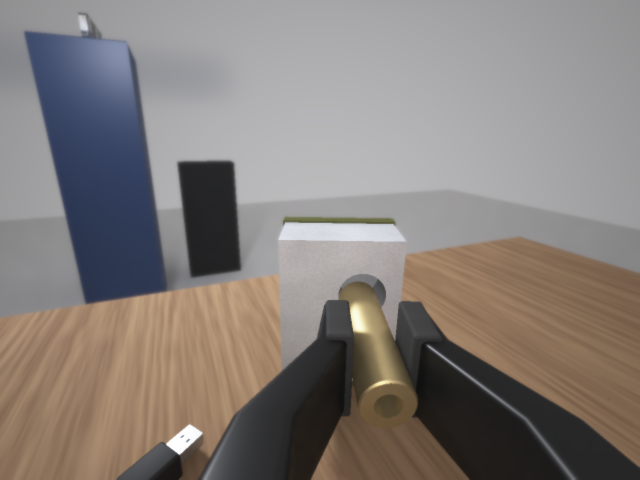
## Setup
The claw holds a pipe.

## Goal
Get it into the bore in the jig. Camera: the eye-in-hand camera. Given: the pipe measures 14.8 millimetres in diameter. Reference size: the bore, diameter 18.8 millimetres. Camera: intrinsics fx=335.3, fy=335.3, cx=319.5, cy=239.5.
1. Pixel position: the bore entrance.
(362, 295)
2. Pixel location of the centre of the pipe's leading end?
(357, 298)
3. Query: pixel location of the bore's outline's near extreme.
(357, 274)
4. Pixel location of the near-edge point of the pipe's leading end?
(353, 282)
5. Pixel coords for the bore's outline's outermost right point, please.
(385, 290)
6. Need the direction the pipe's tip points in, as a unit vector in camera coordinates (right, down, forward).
[-0.04, -0.32, 0.95]
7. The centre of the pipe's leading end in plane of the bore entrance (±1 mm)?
yes
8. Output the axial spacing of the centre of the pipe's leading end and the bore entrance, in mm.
0.5
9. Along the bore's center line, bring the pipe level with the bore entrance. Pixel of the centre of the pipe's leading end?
(357, 297)
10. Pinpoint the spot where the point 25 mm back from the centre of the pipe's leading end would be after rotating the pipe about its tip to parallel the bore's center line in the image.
(364, 335)
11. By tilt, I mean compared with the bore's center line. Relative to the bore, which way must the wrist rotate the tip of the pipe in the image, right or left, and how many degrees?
Right, 2 degrees
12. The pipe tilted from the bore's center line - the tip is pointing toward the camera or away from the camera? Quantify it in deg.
1° toward
